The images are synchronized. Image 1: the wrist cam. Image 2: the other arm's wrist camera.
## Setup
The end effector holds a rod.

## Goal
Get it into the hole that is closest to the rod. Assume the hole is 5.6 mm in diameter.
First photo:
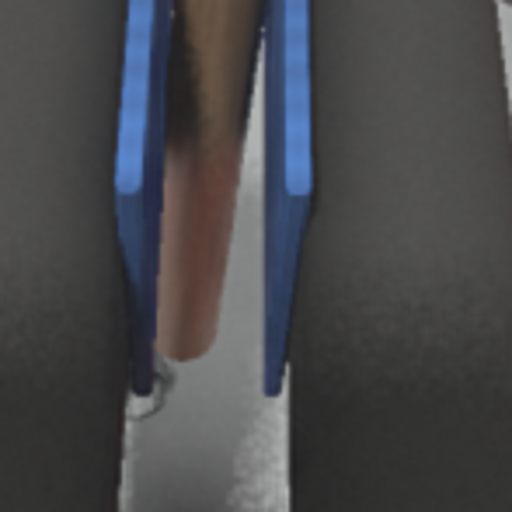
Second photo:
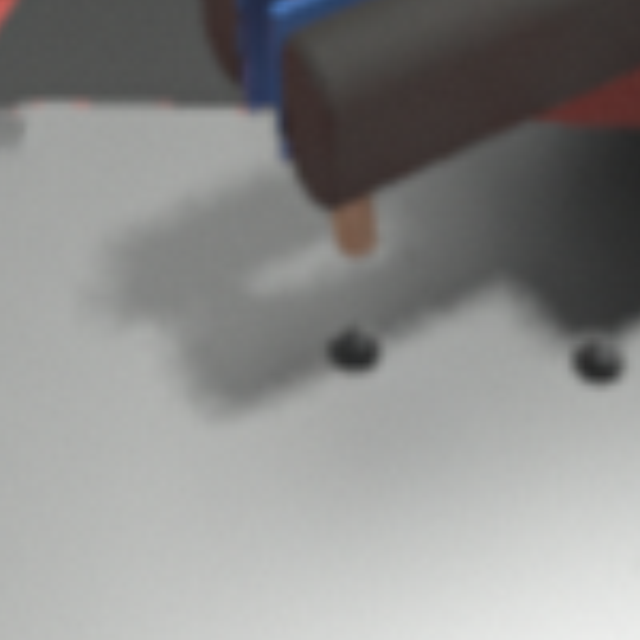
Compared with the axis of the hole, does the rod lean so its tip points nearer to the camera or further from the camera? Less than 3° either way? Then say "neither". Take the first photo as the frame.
nearer
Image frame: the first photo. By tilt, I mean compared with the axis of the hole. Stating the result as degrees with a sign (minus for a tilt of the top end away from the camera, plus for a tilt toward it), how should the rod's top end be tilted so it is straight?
+5°
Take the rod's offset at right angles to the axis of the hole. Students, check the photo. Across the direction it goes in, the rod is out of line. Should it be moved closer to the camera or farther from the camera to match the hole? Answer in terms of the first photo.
Farther
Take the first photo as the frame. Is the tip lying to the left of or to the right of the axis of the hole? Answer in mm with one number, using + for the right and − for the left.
3.6
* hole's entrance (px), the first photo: [133, 378]
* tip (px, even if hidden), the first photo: [181, 332]
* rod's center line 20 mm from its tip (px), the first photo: [201, 159]
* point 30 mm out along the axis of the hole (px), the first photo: [117, 184]
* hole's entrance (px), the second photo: [354, 349]
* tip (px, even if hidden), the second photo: [357, 241]
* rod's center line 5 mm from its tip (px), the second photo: [352, 214]
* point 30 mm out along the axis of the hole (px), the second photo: [355, 190]
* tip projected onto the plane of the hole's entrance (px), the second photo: [356, 314]
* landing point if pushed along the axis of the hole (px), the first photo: [182, 410]
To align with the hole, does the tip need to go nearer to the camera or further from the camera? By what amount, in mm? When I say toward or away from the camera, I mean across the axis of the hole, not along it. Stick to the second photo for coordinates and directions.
4.5 mm nearer
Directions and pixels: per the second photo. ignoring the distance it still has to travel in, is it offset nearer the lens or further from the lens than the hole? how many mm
further from the lens, 4.5 mm
